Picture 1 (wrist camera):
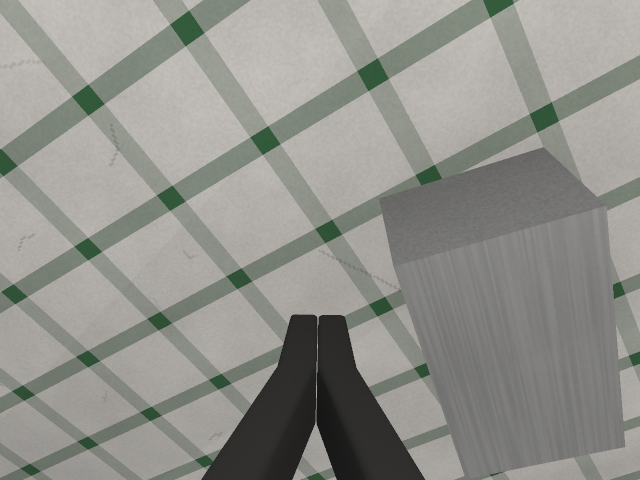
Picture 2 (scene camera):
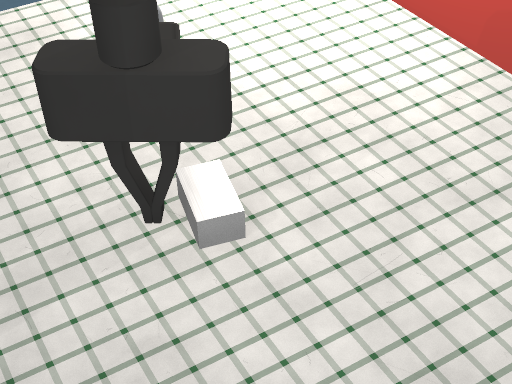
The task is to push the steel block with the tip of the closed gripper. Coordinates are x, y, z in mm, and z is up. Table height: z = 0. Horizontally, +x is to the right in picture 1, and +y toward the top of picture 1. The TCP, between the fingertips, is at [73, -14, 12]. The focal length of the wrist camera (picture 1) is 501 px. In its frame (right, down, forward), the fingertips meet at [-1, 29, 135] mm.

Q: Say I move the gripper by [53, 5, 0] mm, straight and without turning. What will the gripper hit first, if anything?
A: The steel block

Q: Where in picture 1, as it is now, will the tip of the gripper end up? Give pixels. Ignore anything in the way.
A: [520, 332]
